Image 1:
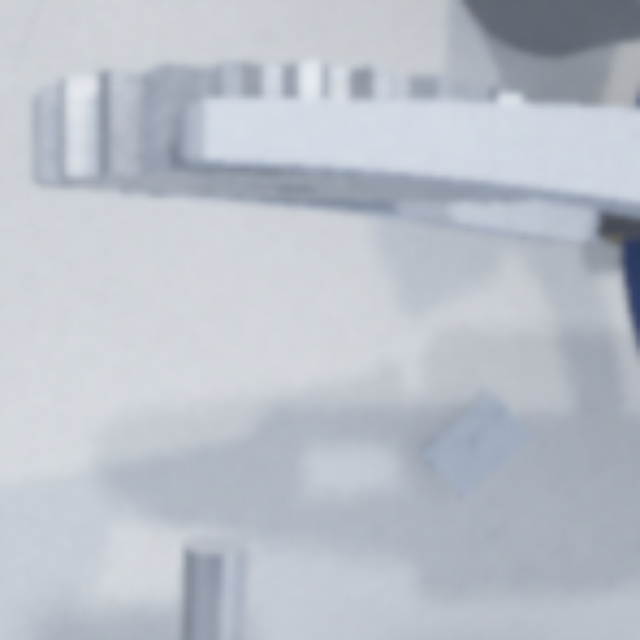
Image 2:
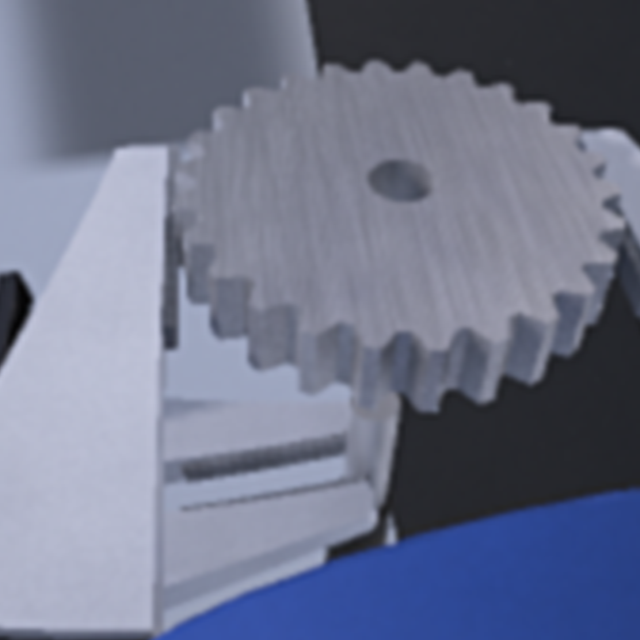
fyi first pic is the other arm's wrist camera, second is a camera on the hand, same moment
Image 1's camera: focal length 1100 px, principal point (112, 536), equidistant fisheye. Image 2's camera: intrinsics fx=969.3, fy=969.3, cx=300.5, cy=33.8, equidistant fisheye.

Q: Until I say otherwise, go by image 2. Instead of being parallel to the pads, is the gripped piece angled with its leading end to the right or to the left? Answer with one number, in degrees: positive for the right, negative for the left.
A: 0
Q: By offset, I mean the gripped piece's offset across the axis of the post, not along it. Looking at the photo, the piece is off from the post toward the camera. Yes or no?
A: Yes
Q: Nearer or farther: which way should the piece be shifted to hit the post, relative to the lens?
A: Farther
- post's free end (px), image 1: (215, 544)
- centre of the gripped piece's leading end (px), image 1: (283, 188)
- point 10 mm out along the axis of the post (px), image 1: (218, 456)
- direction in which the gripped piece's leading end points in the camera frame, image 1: [-0.01, 0.96, 0.27]
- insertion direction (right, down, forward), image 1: [-0.01, 0.96, 0.27]
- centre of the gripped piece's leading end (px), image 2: (394, 241)
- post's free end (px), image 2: (375, 402)
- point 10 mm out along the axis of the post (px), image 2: (380, 359)
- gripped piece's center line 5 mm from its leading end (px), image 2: (398, 209)
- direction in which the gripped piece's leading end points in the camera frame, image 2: [-0.03, 0.86, 0.50]
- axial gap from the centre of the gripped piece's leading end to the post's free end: 39.0 mm
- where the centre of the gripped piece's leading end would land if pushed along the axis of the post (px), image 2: (371, 434)
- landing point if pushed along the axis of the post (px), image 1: (271, 547)
